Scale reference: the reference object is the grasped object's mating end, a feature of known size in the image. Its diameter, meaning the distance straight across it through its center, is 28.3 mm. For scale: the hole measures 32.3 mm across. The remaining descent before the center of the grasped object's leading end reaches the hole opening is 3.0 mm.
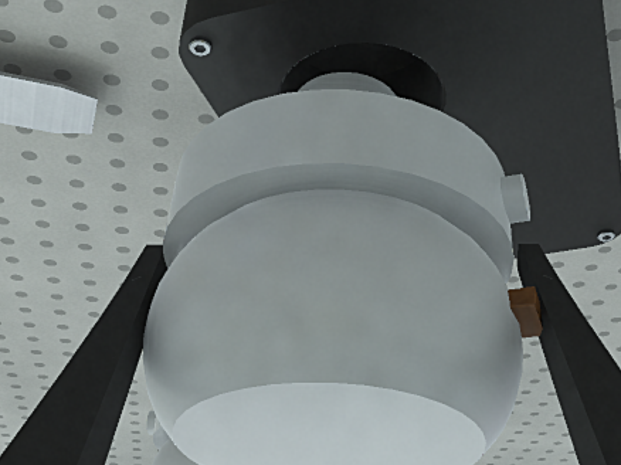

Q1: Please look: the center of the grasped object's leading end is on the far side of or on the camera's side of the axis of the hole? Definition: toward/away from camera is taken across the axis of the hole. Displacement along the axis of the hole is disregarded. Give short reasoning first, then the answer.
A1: Tip at (346, 107), hole at (361, 101)
Gap along the axis ≈ 3.0 mm
Pushed straight in, it lands at (346, 96)
Its miss has a component of 5.8 px towards the camera
Scale that way ≈ 3.29 px/mm
Offset = 5.8 / 3.29 = 1.8 mm
=> Camera's side
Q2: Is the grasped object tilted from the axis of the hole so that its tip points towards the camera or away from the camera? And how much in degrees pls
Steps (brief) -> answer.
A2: Tip at (346, 107)
50 mm back along its center line: (334, 353)
If it were straight, that would be at (346, 354)
The difference has a component of 1.0 px towards the camera
At about 2.74 px/mm, that's 1.0 / 2.74 = 0.4 mm
Its tail end leans asin(0.4 / 50) = 0° that way
=> 0 degrees
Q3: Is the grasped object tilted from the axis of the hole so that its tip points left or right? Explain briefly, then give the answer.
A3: Tip at (346, 107)
50 mm back along its center line: (334, 353)
If it were straight, that would be at (346, 354)
The difference has a component of 12.0 px left
At about 6.44 px/mm, that's 12.0 / 6.44 = 1.9 mm
Its tail end leans asin(1.9 / 50) = 2° that way, so its tip points right
=> Right
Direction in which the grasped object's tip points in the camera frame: [0.02, -0.75, 0.66]
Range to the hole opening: 16.9 cm
